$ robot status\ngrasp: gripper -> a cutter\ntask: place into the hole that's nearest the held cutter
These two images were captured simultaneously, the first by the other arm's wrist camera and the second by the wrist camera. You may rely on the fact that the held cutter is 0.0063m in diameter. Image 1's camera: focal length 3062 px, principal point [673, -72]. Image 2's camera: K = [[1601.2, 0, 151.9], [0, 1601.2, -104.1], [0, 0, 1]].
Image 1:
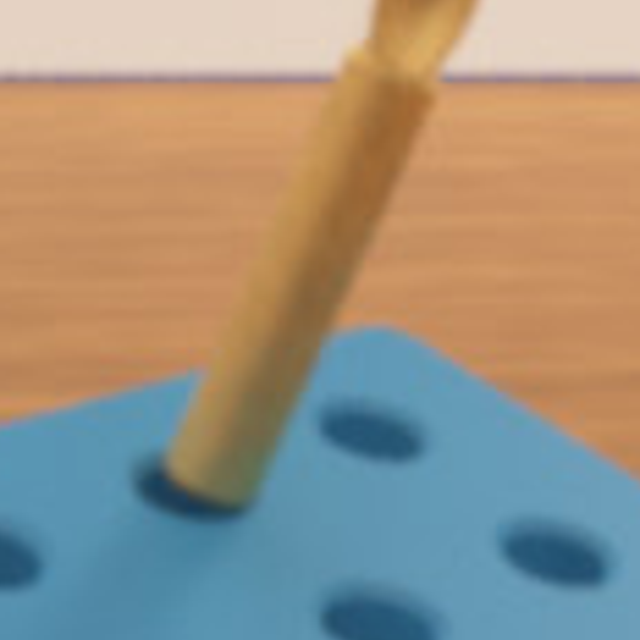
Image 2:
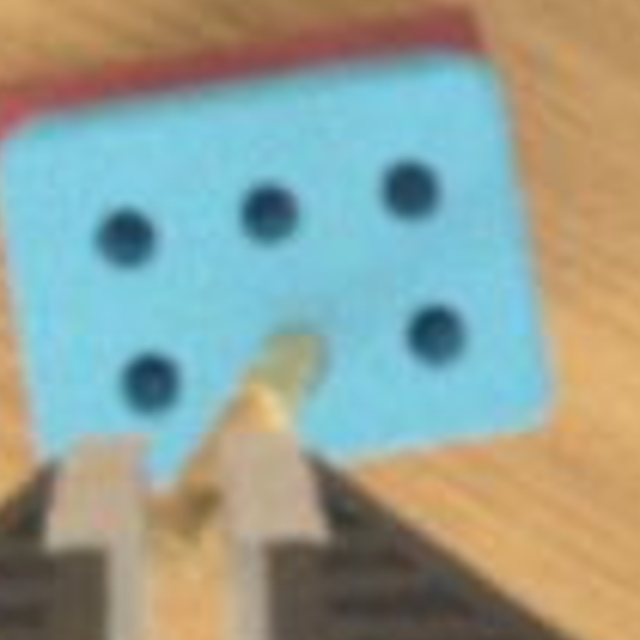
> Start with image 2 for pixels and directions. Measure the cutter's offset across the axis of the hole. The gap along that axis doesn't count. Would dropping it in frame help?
Yes
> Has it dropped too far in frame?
No
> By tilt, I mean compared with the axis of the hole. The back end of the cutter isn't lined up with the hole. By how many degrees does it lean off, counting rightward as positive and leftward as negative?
-12.7°
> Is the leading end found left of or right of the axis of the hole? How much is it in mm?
0 mm
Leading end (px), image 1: [207, 486]
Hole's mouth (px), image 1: [192, 485]
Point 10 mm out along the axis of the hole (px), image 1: [227, 347]
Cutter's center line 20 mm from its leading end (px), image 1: [333, 206]
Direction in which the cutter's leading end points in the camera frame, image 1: [-0.41, 0.90, 0.13]
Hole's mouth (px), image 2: [294, 359]
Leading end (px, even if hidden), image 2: [294, 349]
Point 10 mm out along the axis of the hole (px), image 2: [301, 381]
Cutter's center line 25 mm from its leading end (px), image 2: [259, 405]
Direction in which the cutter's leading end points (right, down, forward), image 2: [0.23, 0.05, 0.97]
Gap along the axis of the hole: 1 mm
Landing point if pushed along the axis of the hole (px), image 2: [294, 348]
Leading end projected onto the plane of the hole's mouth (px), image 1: [204, 496]
